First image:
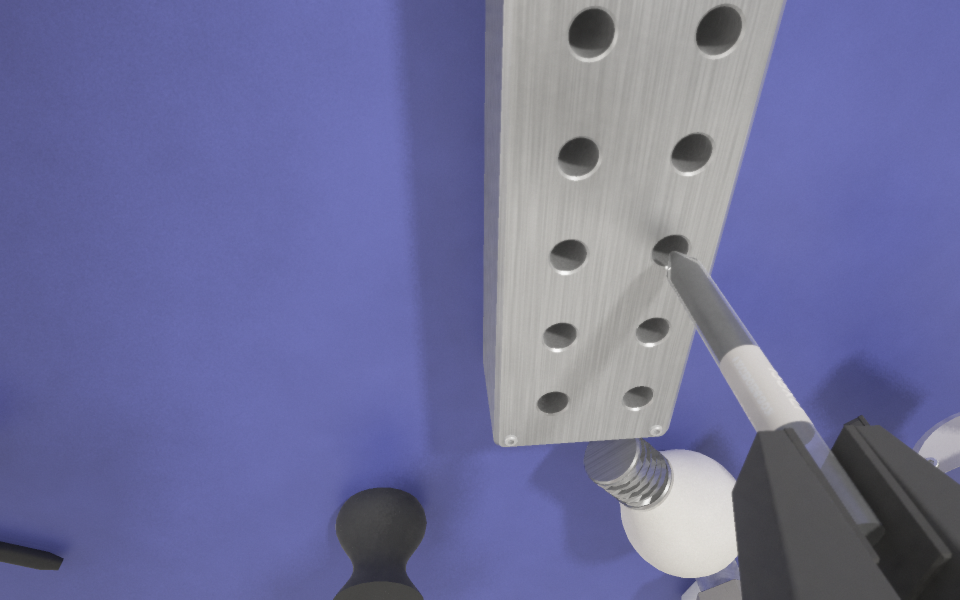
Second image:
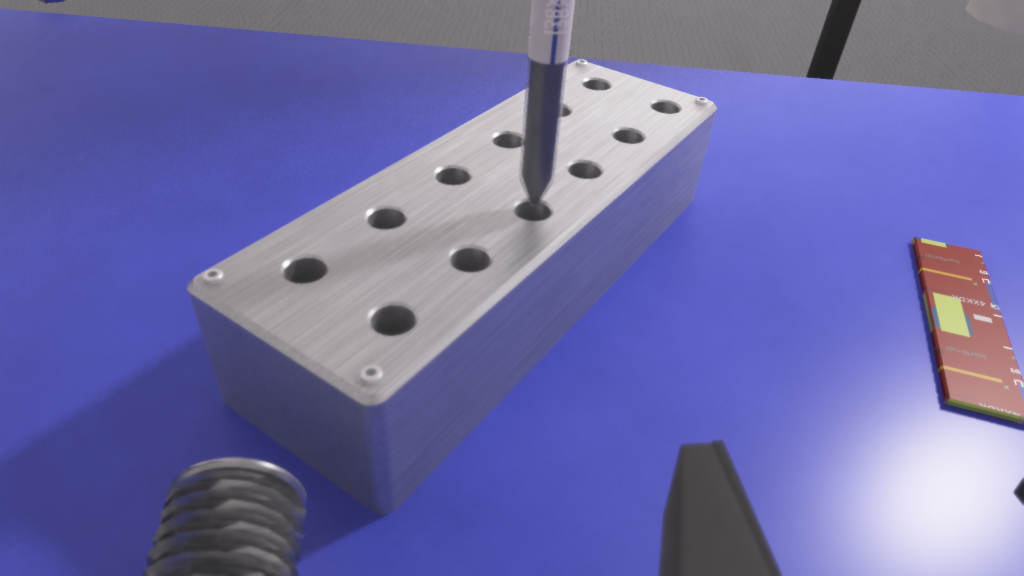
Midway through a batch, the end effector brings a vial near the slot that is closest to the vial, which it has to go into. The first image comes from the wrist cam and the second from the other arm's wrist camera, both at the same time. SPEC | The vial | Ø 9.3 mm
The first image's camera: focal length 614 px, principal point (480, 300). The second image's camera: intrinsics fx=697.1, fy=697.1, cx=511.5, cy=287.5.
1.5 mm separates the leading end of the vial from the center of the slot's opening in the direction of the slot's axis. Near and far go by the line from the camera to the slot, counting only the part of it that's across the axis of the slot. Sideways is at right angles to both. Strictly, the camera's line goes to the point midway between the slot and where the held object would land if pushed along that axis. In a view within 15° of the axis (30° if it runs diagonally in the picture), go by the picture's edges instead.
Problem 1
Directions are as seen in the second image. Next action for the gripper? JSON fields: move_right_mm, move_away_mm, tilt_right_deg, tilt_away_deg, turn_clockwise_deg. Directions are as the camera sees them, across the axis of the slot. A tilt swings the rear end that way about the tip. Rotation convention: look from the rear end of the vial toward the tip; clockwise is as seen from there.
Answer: {"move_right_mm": -0.2, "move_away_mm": -0.2, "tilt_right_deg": 0, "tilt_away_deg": 1, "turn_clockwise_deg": 0}
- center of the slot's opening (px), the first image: (671, 252)
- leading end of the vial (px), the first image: (673, 254)
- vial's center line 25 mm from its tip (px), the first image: (710, 312)
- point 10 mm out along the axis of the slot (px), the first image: (684, 273)
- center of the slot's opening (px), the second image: (533, 209)
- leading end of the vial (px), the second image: (534, 204)
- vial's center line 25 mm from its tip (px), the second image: (541, 121)
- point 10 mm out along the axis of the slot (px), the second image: (535, 177)
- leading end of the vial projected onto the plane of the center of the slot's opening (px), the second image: (533, 209)
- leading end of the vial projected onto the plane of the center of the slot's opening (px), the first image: (671, 251)
